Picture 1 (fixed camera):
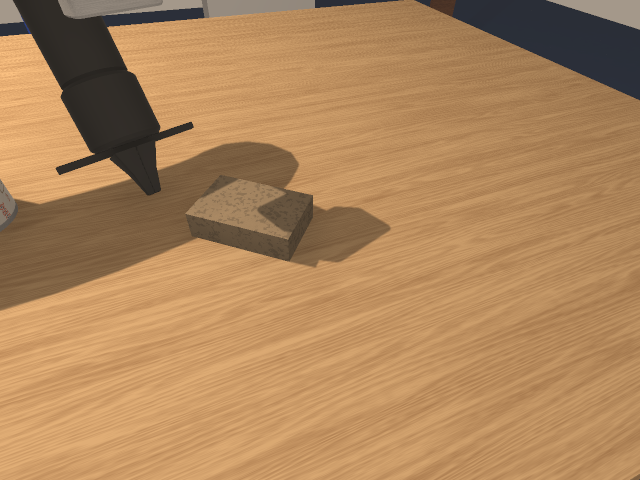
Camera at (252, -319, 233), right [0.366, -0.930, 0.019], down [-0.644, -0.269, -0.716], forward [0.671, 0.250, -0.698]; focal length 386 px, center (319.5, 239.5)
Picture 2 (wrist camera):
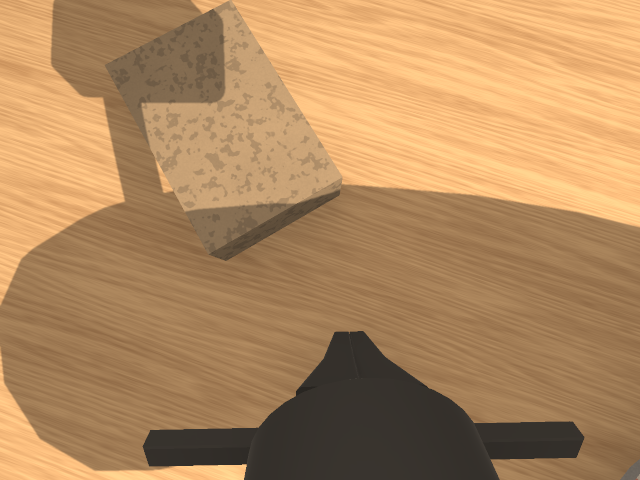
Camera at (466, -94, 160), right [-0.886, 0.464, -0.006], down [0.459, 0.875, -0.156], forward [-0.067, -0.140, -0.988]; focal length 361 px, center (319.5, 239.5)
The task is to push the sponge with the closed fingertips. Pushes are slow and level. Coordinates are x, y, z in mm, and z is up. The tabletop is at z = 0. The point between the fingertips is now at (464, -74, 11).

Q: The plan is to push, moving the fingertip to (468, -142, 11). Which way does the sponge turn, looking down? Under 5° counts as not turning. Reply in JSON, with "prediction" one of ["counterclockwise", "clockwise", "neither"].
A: {"prediction": "neither"}

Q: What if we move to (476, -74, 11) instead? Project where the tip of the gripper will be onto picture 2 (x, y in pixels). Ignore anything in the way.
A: (324, 352)

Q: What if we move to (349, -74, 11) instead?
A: (589, 208)
